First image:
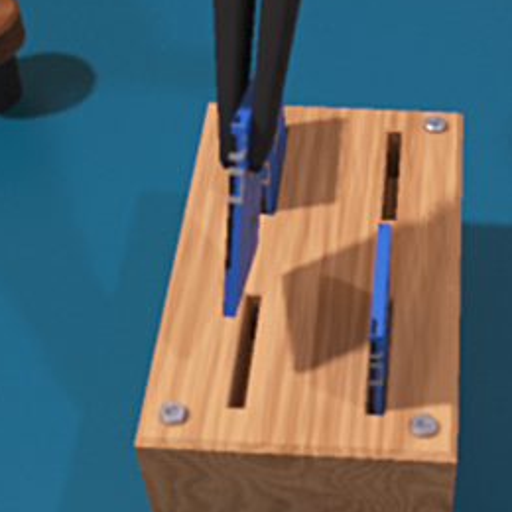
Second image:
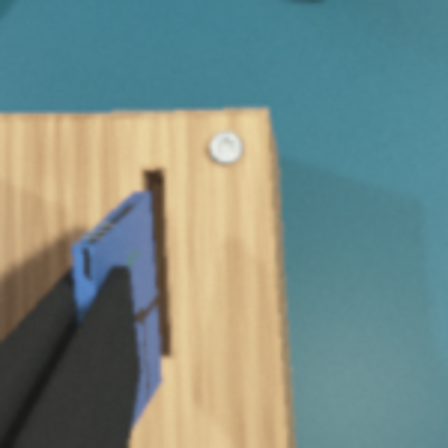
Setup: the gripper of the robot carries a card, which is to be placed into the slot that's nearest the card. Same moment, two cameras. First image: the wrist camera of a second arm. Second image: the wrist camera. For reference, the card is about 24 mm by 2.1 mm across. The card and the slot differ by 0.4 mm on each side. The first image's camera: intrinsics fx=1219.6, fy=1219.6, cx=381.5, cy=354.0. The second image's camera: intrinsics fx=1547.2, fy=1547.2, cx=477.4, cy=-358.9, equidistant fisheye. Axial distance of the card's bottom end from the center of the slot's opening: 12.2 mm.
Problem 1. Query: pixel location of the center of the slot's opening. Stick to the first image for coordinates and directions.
(245, 347)

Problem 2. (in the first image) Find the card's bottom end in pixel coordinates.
(241, 280)

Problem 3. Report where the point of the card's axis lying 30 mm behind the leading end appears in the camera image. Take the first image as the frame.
(250, 107)

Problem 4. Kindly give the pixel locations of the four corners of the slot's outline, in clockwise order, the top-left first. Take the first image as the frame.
(246, 292), (262, 293), (244, 407), (227, 406)

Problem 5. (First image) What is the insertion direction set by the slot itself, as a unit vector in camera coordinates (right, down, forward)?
[-0.01, 0.63, 0.78]

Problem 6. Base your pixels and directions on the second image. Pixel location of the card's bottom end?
(147, 287)

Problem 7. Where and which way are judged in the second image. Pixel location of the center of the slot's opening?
(155, 262)

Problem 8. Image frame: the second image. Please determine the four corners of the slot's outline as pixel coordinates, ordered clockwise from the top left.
(141, 169), (162, 168), (170, 356), (148, 356)

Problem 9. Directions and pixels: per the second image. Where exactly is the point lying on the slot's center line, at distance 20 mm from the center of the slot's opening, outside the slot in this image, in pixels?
(135, 245)

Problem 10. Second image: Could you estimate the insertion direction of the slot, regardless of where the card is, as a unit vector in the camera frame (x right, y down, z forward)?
[-0.09, 0.47, 0.88]

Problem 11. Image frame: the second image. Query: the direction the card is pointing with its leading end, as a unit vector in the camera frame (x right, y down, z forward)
[-0.02, 0.17, 0.98]

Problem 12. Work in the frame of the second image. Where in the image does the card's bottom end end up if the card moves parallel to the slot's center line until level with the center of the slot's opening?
(159, 294)

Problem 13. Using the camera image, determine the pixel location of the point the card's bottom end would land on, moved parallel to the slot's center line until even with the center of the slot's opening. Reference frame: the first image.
(246, 328)

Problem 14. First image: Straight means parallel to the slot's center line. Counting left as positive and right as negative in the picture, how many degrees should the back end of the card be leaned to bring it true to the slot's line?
8.6°

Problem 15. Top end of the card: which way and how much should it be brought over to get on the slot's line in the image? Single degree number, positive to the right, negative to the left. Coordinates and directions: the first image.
-8.6°

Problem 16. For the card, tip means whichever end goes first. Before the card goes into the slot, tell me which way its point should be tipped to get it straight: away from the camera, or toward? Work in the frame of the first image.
Away

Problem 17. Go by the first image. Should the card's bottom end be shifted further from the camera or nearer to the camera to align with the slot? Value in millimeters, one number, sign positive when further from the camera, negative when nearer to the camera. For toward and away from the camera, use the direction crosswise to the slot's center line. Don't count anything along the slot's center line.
-4.3

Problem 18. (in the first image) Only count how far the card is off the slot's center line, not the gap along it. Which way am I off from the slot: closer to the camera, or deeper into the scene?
Deeper into the scene.

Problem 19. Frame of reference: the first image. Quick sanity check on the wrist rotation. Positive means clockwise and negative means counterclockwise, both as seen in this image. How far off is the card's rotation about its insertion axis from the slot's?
1.6°

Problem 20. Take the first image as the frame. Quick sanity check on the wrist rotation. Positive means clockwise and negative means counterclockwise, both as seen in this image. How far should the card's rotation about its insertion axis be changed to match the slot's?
-1.6°
